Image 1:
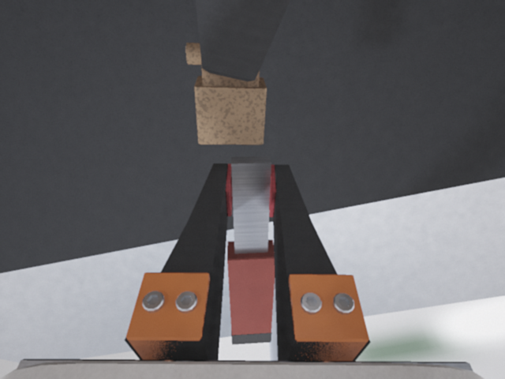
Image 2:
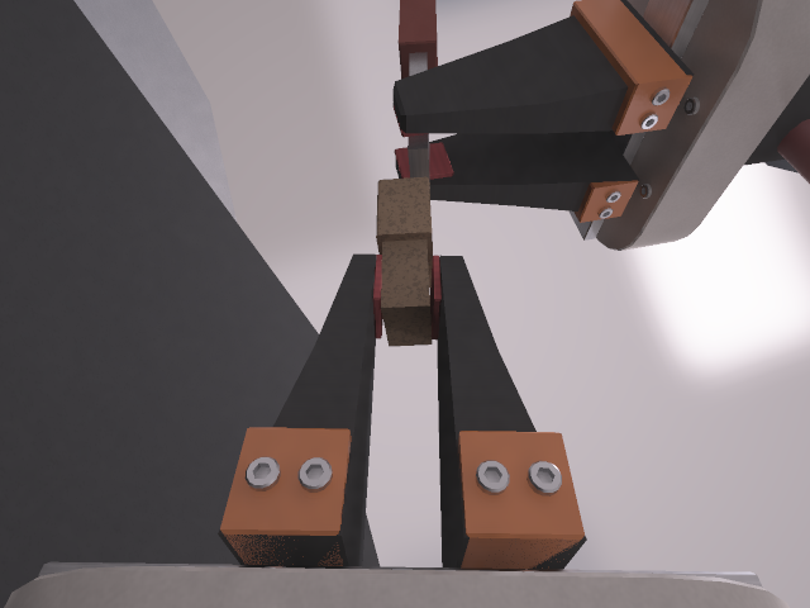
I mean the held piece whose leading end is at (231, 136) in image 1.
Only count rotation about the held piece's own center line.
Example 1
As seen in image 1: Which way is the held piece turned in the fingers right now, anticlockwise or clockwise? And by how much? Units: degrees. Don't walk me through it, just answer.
anticlockwise, 5°
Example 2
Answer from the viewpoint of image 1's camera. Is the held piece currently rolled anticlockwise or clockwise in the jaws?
anticlockwise
